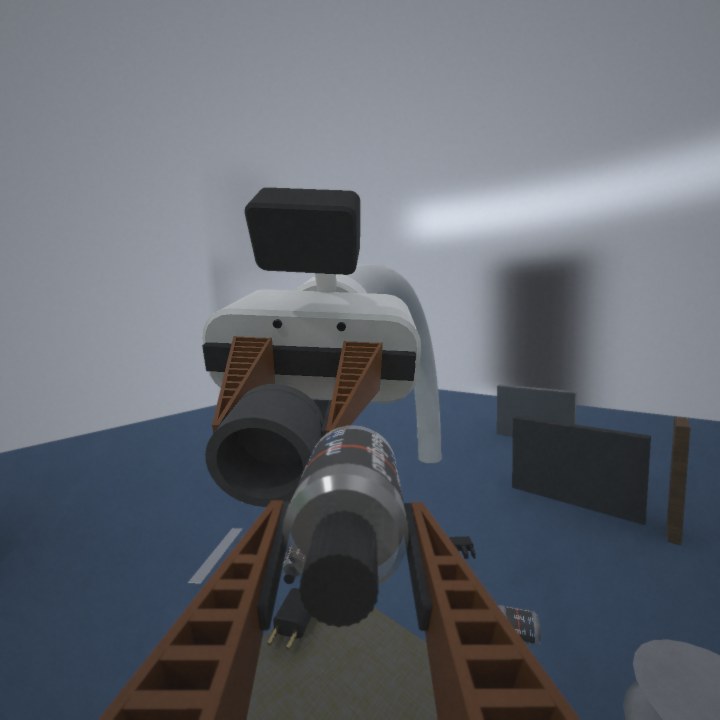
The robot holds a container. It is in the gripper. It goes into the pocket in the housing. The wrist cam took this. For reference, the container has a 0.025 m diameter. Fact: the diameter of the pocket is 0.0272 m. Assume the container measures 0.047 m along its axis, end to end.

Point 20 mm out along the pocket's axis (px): (234, 516)
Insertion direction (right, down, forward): [0.04, -0.37, 0.93]
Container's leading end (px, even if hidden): (353, 464)
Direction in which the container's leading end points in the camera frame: [0.03, -0.11, 0.99]
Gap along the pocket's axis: 0.3 cm
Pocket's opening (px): (259, 465)

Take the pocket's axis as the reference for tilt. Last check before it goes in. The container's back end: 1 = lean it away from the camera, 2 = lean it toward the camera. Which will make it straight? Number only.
1

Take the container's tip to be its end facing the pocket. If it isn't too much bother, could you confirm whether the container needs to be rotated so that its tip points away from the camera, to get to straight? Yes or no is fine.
No

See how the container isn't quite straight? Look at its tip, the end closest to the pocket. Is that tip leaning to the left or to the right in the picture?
Right

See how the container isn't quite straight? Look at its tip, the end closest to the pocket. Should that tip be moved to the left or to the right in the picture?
Left
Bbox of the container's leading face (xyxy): [318, 430, 388, 497]
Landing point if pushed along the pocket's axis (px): (353, 458)
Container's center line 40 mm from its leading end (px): (342, 559)
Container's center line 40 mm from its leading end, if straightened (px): (339, 606)
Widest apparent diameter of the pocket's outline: 88 px
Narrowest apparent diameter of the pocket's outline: 68 px

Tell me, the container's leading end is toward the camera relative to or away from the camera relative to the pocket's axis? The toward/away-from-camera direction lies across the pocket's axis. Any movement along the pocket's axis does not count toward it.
Toward
